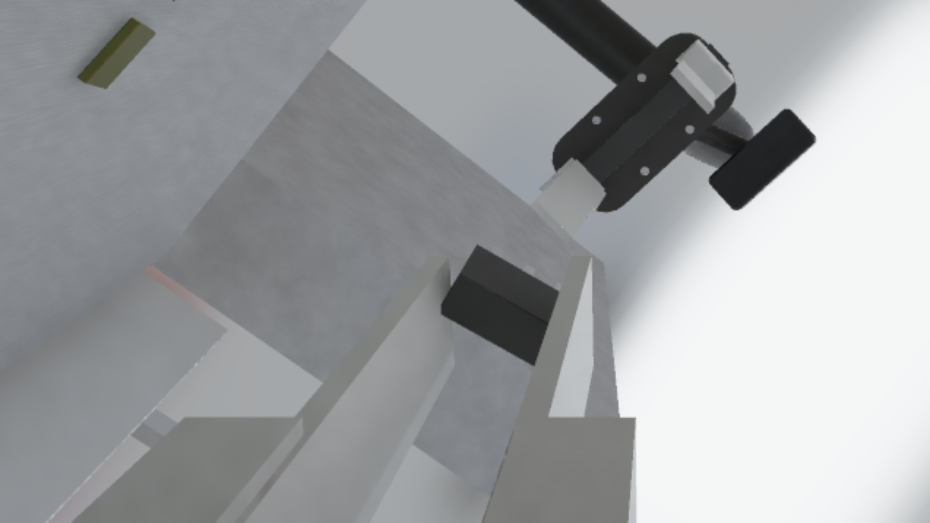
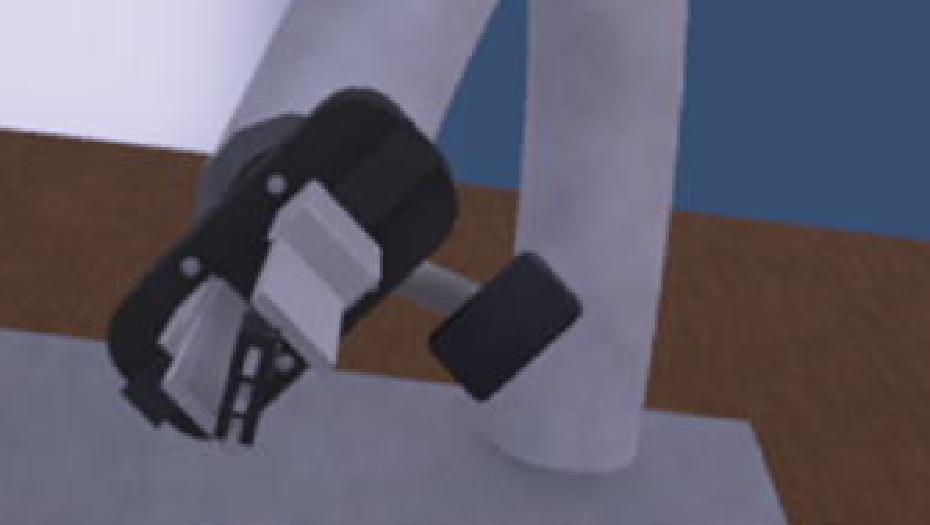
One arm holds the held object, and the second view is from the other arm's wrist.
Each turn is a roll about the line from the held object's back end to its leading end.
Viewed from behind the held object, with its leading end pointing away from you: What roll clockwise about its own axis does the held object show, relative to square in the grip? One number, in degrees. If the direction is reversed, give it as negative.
+32
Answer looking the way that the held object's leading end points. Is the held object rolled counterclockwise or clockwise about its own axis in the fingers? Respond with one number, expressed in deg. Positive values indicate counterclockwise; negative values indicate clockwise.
-32
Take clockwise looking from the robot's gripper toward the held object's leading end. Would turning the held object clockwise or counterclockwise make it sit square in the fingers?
counterclockwise
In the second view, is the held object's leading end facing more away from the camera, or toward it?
toward
